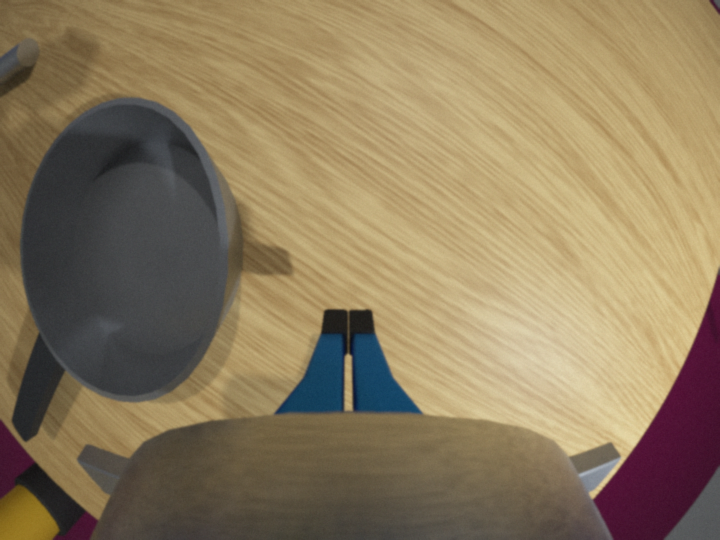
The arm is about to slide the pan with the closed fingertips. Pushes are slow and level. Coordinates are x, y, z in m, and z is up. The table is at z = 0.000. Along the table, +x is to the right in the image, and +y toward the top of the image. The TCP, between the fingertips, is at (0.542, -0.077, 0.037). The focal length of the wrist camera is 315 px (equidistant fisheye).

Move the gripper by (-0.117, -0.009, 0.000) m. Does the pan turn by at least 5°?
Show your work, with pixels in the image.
The push goes from (348, 321) to (103, 330).
In the image, it goes mostly left.
The center of mass is at (117, 264). Projected to the push's height, it's at (89, 267).
The push's line passes below the center of mass.
Pushing left, below the center of mass, turns it clockwise.
Answer: Yes.
